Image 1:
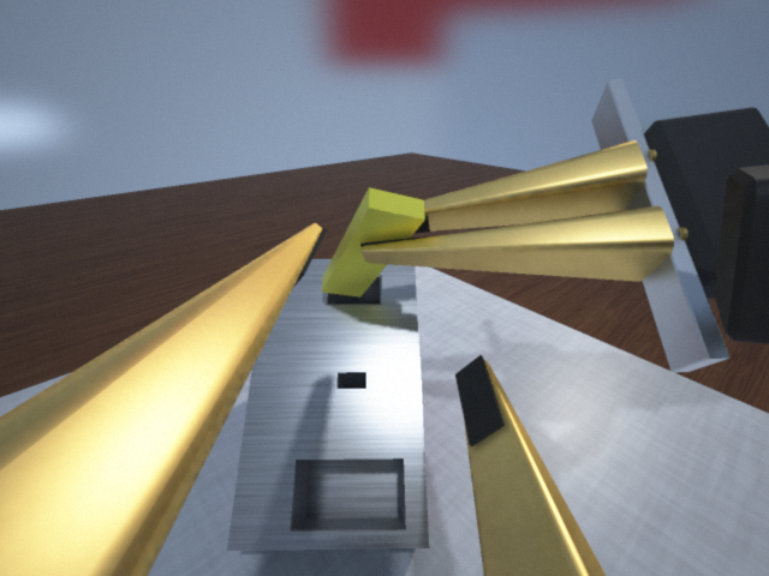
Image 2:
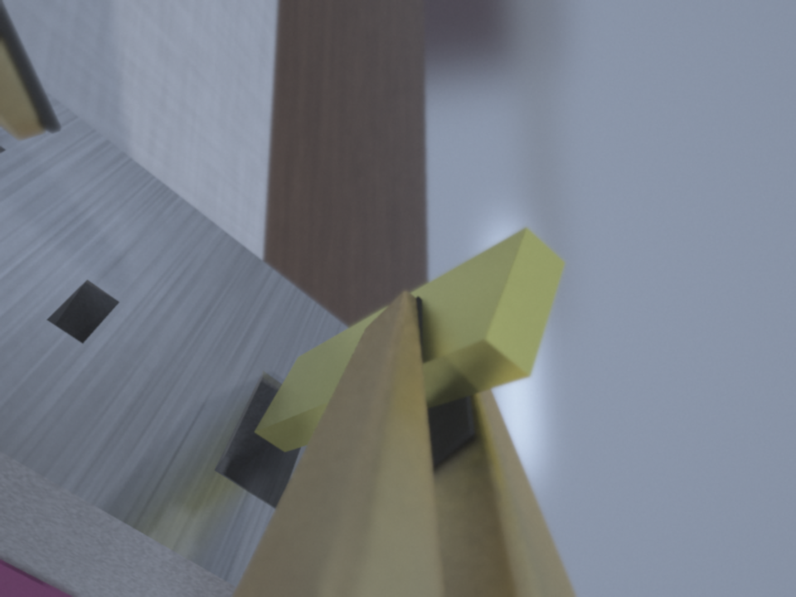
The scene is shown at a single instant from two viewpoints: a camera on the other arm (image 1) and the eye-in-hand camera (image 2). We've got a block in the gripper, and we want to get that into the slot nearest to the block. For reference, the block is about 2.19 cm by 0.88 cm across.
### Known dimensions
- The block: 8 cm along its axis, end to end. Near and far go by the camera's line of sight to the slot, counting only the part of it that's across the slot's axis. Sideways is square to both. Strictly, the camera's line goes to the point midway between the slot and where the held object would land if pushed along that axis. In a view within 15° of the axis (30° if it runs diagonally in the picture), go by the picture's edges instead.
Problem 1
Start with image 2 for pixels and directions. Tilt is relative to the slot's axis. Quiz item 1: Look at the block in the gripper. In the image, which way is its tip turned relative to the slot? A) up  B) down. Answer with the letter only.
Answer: A
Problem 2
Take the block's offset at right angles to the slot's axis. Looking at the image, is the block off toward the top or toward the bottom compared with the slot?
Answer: It's off toward the top of the image.
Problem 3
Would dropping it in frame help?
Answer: Yes
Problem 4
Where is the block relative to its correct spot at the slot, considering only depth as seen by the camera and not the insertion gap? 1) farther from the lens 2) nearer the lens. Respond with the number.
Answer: 1
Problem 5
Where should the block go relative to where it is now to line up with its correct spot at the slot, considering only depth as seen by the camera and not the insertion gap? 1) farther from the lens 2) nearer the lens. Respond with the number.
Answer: 2
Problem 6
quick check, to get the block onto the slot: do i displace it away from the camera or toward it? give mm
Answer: toward the camera, 5 mm
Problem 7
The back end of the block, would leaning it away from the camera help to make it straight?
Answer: Yes
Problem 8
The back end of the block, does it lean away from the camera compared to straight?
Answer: No
